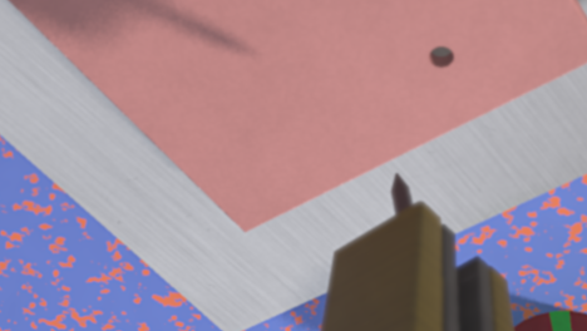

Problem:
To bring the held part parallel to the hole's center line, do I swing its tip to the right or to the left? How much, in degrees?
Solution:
right, 8 deg

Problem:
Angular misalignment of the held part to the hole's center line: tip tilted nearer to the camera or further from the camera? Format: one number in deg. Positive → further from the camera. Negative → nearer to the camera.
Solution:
3

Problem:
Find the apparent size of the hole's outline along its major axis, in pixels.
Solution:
25 px

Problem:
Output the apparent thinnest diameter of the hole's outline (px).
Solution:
21 px

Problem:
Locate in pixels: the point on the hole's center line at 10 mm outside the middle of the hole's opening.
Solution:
(442, 98)

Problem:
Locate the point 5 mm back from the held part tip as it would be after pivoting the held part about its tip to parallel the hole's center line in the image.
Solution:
(396, 198)

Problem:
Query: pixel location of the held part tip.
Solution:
(396, 173)

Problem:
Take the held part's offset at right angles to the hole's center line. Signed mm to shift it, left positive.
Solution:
-6.1 mm

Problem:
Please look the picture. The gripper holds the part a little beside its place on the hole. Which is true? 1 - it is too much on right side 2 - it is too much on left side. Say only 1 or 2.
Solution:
2

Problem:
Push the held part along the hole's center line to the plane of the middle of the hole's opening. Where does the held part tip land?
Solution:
(398, 107)

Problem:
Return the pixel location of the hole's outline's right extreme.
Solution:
(454, 57)

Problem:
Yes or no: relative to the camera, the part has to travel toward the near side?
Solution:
Yes

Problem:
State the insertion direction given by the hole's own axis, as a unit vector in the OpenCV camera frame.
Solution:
[-0.01, -0.66, 0.75]

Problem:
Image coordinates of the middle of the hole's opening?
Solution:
(441, 57)

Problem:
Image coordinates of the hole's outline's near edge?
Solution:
(441, 46)

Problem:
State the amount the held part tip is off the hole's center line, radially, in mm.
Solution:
10.8 mm
